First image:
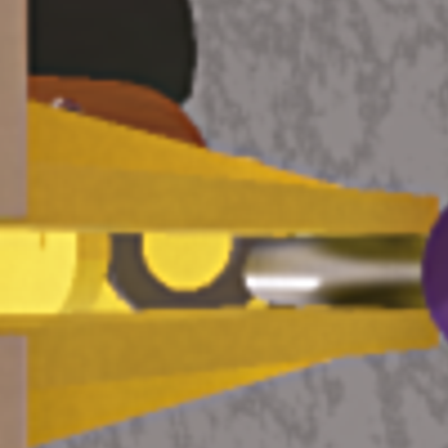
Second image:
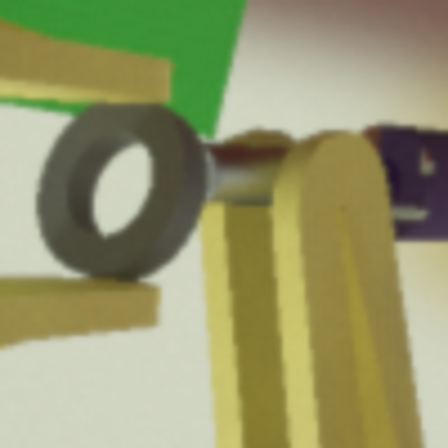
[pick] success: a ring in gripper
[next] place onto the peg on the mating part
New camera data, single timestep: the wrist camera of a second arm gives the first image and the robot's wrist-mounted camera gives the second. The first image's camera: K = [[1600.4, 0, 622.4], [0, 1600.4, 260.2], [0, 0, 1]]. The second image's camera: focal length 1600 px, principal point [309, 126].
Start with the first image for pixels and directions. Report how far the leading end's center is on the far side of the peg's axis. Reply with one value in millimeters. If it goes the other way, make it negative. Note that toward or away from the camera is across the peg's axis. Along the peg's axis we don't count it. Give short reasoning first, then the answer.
The first image: leading end at [192, 243], peg at [271, 270]
The second image: leading end at [135, 194], peg at [193, 171]
Let g be the gap along the axis, d the offset away from the first image's camera, and s the offset downward in the first image
s ≈ -2.8 mm
In the first image it looks 8.3 mm out along the axis: 0.49 g - 0.87 d - 0.02 s = 8.3
In the second image it looks 5.5 mm out along the axis: 0.63 g + 0.01 d + 0.78 s = 5.5
Solving: g = 12.2 mm, d = -2.6 mm
Answer: -2.6
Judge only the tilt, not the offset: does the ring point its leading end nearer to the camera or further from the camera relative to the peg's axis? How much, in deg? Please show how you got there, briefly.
Leading end at [192, 243]
10 mm back along its center line: [171, 242]
If it were straight, that would be at [150, 243]
The difference has a component of 20.4 px further from the camera
At about 8.48 px/mm, that's 20.4 / 8.48 = 2.4 mm
Its rear end leans asin(2.4 / 10) = 14° that way, so its leading end points nearer to the camera
Answer: Nearer, 14 degrees
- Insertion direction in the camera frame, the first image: [0.66, 0.00, -0.75]
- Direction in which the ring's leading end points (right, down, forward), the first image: [0.47, 0.02, -0.89]
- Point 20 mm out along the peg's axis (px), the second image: [59, 164]
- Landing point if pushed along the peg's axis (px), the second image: [213, 197]
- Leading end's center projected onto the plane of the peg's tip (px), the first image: [249, 242]
